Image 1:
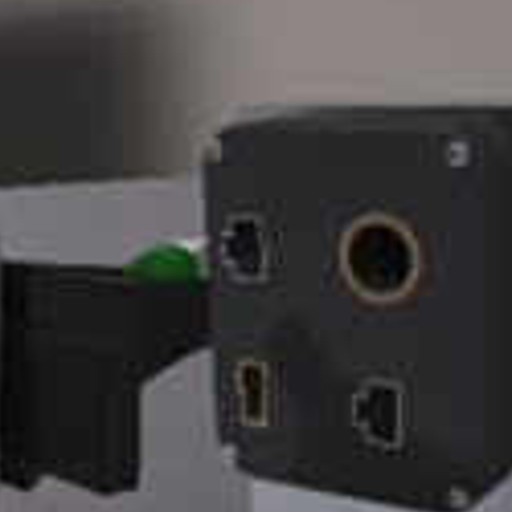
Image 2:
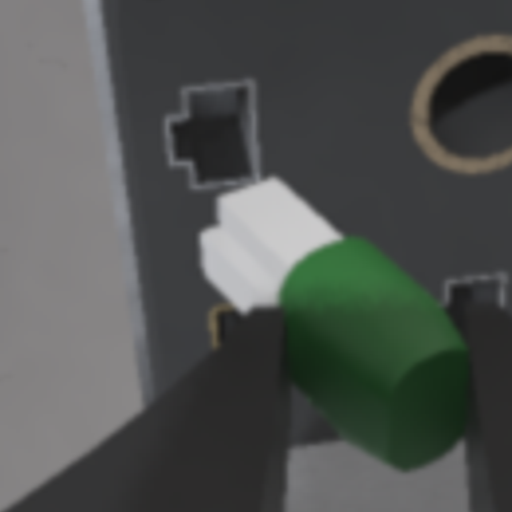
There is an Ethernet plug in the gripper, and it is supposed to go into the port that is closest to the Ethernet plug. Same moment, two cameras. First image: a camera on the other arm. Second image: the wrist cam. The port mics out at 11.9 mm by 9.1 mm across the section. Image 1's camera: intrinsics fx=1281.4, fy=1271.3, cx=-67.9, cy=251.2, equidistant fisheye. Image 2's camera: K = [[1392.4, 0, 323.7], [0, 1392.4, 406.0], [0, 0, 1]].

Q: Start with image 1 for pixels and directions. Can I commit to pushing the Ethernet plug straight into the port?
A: No. Swing the Ethernet plug's rear end 7° up in the image and 21° farther from the camera, pivoting on its leading end. Shift the Ethernet plug 1 mm up in the image. Then guide it straight in.
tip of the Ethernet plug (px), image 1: (193, 269)
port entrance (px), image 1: (247, 248)
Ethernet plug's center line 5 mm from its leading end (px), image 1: (186, 275)
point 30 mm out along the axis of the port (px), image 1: (156, 277)
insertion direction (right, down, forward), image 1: [0.74, -0.18, 0.65]
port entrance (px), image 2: (221, 136)
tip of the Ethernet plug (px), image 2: (248, 234)
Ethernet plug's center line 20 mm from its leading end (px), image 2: (355, 337)
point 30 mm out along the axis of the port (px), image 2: (259, 293)
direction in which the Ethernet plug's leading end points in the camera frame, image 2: [-0.53, -0.56, 0.64]
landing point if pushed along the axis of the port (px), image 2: (225, 140)
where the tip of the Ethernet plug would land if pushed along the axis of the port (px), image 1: (249, 251)
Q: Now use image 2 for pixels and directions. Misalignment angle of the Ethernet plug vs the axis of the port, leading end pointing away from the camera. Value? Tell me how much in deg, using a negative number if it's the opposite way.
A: -4
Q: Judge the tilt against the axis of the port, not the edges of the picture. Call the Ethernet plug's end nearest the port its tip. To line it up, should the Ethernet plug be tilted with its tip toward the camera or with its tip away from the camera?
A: Tilt it 4° with its tip away from the camera.
